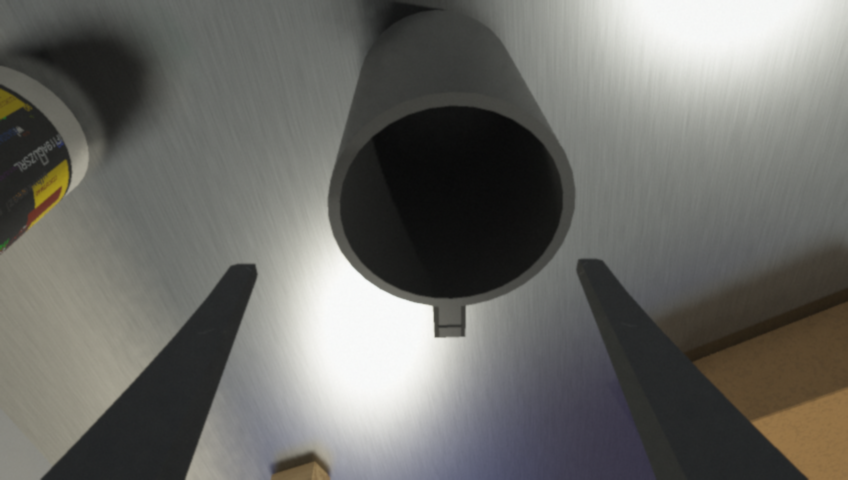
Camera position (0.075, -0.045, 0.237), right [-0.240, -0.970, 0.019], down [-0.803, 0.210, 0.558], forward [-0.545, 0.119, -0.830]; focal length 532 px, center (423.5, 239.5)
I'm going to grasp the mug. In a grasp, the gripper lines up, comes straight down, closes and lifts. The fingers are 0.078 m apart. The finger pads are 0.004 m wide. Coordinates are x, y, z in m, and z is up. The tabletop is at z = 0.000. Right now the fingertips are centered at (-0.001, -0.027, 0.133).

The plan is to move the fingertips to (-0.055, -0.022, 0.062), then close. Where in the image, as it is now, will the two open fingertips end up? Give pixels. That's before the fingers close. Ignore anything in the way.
(343, 268) and (532, 266)

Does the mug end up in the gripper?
Yes.

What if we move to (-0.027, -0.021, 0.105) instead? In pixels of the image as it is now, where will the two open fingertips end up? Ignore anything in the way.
(295, 283) and (542, 279)

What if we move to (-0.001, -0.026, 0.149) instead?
(236, 311) and (591, 305)

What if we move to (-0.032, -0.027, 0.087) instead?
(326, 258) and (550, 255)
